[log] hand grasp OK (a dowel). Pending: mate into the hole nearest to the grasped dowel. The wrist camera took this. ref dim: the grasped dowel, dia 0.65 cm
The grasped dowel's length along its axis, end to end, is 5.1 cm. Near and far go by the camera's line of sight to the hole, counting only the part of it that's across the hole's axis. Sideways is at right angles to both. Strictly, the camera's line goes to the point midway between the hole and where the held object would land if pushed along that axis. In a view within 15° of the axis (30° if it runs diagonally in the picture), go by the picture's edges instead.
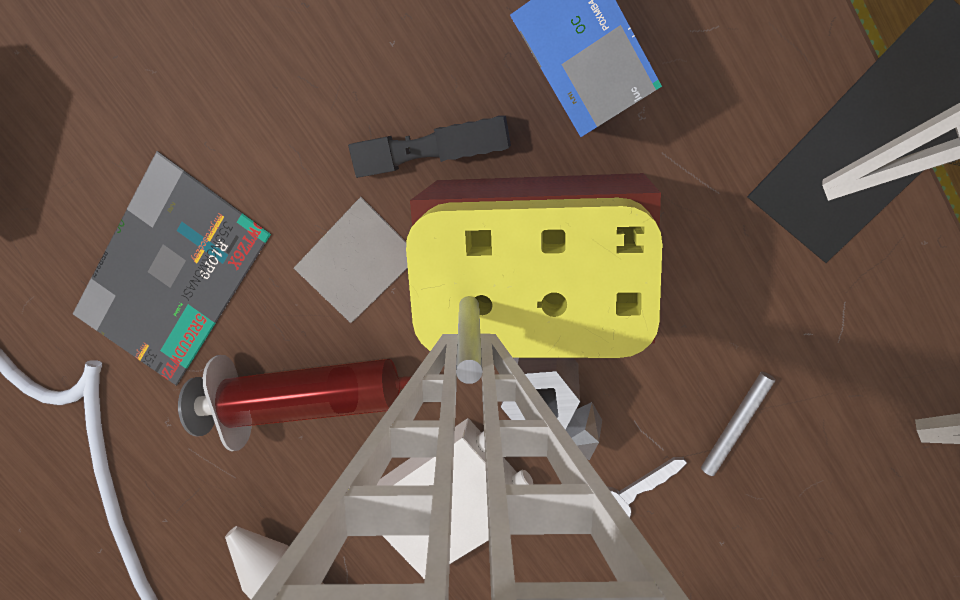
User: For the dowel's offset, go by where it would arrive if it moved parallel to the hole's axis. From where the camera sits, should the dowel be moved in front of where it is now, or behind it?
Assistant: in front
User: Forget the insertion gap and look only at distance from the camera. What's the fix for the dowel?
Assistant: Move it toward the camera.
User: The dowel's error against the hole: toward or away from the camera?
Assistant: Away
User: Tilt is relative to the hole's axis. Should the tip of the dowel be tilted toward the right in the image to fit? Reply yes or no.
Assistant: yes
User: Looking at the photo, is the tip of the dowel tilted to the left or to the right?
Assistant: To the left.
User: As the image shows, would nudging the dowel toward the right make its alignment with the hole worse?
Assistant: No
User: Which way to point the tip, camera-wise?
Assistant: Toward the camera.
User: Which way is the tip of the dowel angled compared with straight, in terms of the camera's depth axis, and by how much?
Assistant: Away from the camera, 3°
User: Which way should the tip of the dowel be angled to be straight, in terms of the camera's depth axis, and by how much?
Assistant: Toward the camera, 3°
